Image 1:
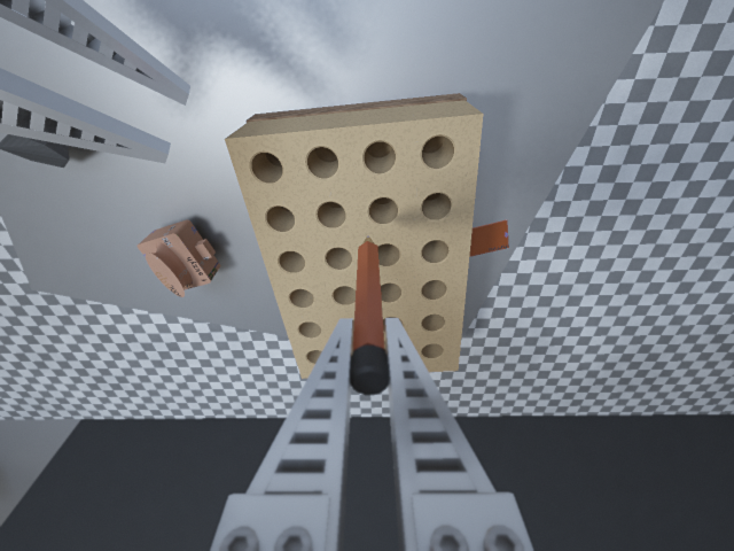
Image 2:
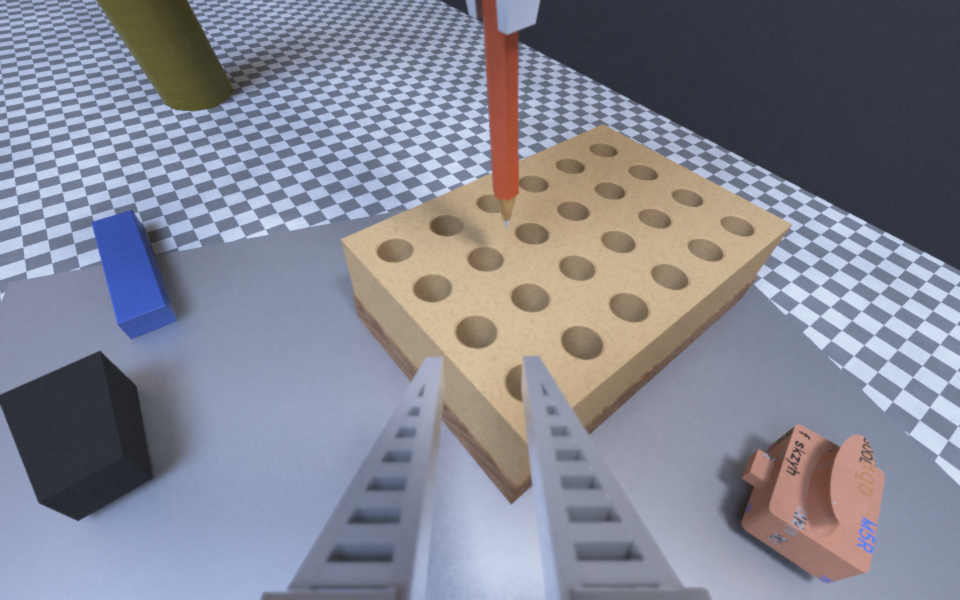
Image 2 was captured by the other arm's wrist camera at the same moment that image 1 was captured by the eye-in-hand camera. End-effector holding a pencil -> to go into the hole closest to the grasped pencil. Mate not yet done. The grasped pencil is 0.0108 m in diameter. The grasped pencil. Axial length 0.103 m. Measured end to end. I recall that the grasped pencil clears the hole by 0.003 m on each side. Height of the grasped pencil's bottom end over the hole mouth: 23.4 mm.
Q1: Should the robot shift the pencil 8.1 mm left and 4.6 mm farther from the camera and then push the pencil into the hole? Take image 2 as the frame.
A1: No. Swing the pencil's back end 6° right and 4° farther from the camera, pivoting on its leading end. Then make that move, and slide it straight in.
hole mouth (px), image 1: (383, 211)
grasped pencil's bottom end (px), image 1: (368, 236)
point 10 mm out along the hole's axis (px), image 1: (384, 219)
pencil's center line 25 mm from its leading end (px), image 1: (368, 256)
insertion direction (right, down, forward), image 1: [0.01, -0.58, 0.81]
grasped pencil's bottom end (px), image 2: (506, 226)
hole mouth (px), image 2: (485, 257)
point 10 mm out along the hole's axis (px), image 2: (486, 241)
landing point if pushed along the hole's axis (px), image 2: (502, 265)
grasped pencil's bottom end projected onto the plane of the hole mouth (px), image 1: (368, 217)
